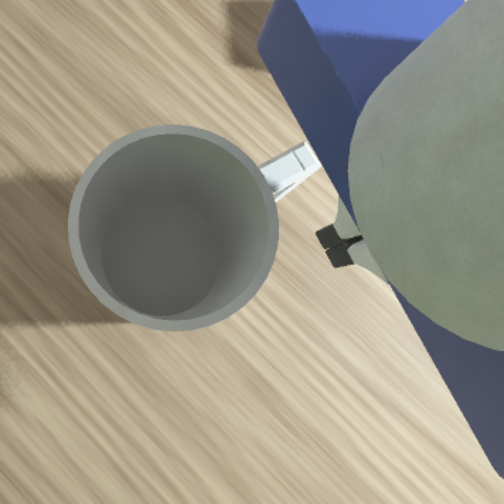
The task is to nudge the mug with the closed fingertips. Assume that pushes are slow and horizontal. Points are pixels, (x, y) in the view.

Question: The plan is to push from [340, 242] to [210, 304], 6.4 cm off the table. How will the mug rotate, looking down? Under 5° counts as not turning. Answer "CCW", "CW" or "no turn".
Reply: CW

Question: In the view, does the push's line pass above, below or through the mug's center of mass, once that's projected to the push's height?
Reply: Below it

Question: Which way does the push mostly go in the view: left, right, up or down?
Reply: left
